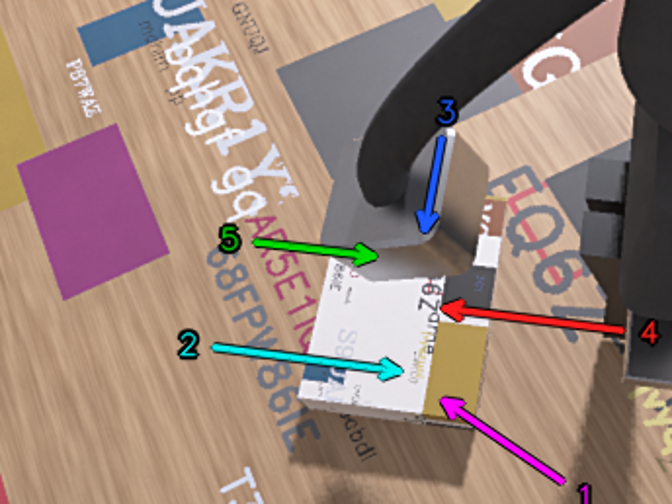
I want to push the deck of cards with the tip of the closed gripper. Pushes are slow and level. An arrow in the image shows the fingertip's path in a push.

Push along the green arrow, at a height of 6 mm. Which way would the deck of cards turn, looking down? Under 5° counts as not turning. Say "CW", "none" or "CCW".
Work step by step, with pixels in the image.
The push goes from (256, 242) to (373, 256).
In the image, it goes mostly right.
The center of mass is at (410, 301).
The push's line passes above the center of mass.
Pushing right, above the center of mass, turns it clockwise.
Answer: CW
